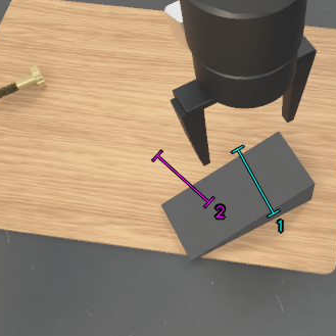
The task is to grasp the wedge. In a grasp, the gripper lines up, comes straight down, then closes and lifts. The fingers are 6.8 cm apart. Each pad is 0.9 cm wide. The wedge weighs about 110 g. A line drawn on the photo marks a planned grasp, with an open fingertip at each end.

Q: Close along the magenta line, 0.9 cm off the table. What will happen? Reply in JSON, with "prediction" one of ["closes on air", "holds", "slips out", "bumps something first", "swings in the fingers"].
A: {"prediction": "bumps something first"}
